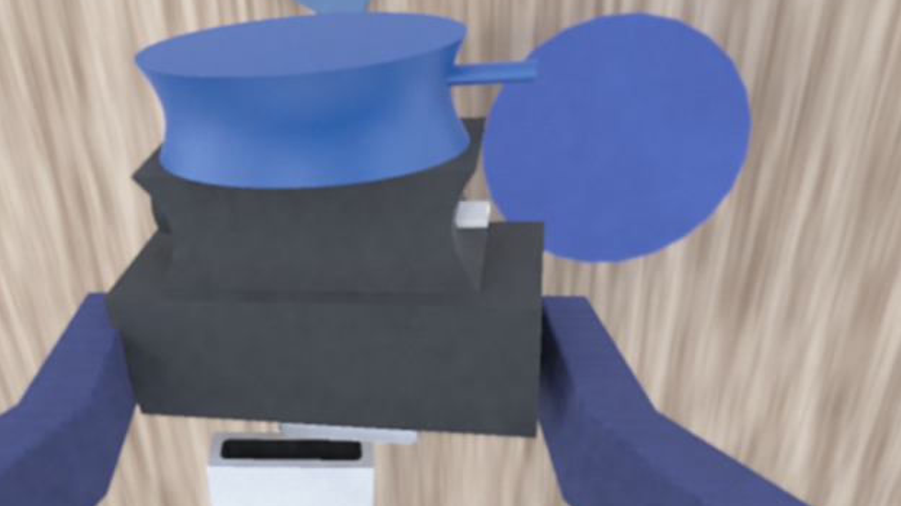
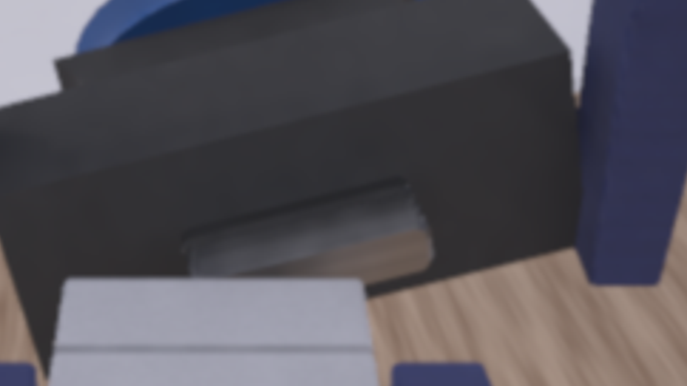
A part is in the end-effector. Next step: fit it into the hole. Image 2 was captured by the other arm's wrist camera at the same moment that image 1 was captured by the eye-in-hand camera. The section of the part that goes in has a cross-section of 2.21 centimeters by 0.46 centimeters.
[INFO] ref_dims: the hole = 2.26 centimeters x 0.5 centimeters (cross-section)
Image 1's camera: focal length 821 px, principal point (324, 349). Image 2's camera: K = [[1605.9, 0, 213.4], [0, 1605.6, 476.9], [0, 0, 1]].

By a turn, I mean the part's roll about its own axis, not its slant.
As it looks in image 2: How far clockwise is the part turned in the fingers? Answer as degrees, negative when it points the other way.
-12
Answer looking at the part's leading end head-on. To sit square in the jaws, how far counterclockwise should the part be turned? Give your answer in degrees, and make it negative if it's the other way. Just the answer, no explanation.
-12
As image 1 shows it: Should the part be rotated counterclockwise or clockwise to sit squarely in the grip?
counterclockwise
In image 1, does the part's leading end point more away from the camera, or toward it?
away
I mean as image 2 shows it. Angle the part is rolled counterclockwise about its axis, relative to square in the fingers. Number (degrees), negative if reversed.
+12
